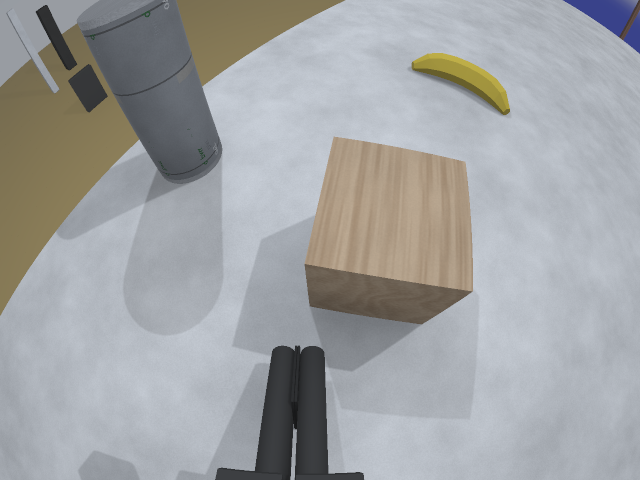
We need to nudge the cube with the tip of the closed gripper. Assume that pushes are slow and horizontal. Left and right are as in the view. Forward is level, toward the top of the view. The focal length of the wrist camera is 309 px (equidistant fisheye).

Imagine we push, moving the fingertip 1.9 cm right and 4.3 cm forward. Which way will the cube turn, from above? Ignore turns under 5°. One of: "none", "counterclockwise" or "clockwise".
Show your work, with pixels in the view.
The push goes from [298, 361] to [335, 281].
In the view, it goes mostly up.
The center of mass is at [384, 239]. Projected to the push's height, it's at [377, 255].
The push's line passes left of the center of mass.
Pushing up, left of the center of mass, turns it clockwise.
Answer: clockwise

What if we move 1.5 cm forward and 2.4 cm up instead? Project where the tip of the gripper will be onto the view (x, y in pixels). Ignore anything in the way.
[295, 324]
